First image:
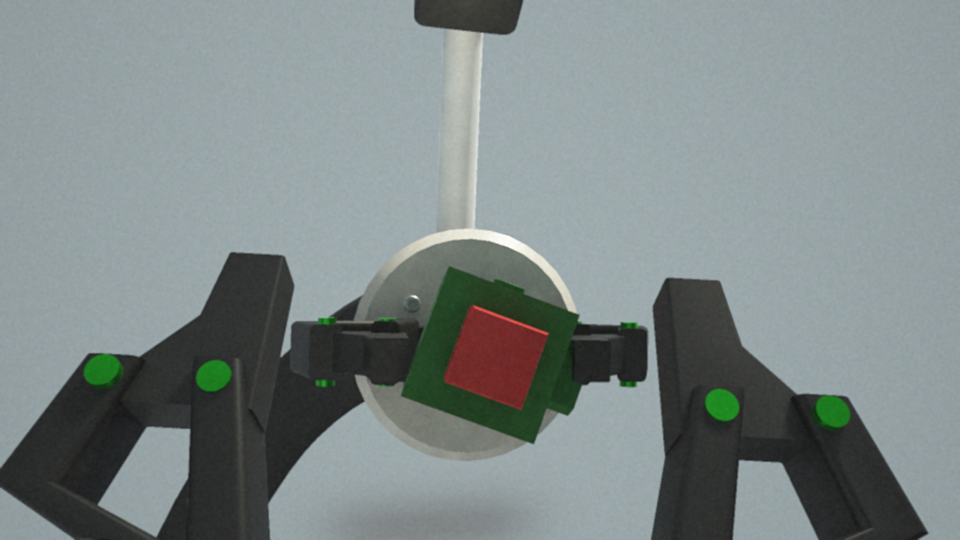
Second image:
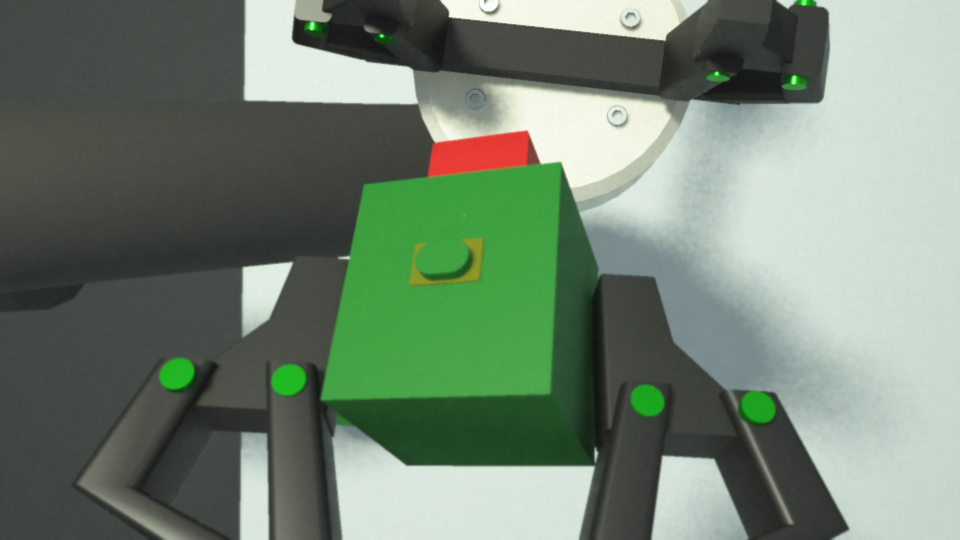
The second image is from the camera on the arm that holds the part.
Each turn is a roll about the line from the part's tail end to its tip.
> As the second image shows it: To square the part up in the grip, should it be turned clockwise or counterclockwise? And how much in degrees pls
19° clockwise
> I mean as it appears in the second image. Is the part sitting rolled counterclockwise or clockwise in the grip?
Counterclockwise
